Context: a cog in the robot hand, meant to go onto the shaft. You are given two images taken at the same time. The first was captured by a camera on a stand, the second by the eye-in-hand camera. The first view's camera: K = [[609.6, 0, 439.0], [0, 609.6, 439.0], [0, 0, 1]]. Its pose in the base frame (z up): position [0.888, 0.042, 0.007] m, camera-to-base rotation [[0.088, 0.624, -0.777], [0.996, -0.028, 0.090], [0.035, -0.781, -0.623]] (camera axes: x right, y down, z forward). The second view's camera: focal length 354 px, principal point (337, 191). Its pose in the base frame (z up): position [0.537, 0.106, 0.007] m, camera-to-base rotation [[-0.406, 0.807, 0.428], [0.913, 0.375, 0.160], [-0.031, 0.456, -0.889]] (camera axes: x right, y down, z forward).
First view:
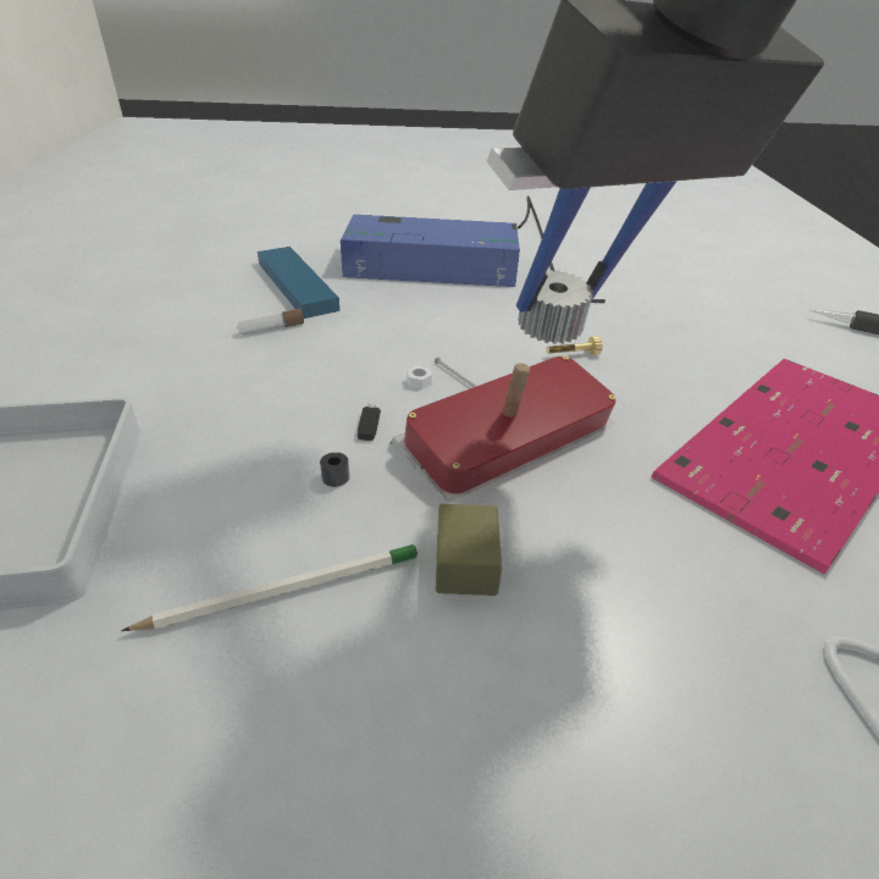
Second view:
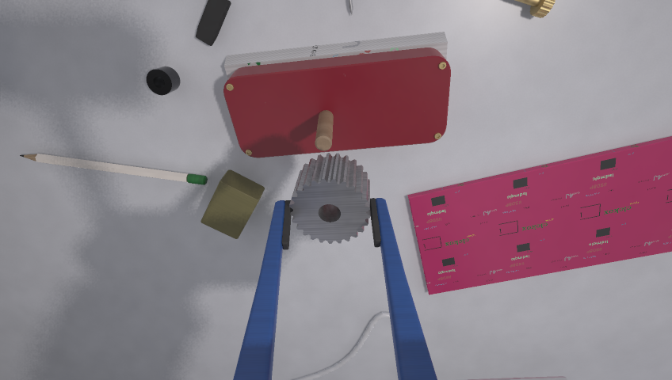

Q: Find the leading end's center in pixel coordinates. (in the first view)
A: (550, 324)
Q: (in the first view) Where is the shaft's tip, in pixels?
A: (522, 367)
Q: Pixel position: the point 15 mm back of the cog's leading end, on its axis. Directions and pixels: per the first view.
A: (555, 299)
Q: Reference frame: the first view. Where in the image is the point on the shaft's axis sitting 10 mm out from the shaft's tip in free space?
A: (526, 353)
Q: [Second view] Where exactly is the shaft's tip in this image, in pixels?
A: (323, 144)
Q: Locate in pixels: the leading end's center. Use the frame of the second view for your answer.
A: (333, 185)
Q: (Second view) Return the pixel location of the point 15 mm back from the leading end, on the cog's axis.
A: (330, 203)
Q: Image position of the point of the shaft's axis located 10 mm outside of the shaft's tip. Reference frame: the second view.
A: (322, 153)
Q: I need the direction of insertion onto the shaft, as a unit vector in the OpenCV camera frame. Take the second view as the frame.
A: [0.02, -0.59, 0.81]
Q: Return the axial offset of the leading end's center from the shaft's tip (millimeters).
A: 31
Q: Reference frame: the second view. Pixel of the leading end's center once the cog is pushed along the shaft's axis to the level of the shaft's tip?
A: (335, 152)
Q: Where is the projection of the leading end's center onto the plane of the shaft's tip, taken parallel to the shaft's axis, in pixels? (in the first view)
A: (536, 370)
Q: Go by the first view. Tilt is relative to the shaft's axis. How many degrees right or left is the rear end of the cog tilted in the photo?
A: 4° left.
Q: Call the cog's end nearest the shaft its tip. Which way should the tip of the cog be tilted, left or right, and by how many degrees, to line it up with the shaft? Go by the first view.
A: Left, 4 degrees
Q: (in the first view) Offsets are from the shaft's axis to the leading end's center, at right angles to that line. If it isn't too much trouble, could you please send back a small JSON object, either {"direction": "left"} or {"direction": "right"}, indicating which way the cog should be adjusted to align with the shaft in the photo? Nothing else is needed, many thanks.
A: {"direction": "left"}
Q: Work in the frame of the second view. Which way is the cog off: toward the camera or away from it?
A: Away from the camera, 5 mm.
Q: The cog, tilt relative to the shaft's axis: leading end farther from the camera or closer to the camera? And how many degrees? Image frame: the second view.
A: 2° farther
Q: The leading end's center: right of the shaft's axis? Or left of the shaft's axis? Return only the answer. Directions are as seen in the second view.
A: right
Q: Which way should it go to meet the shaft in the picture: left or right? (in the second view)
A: Left
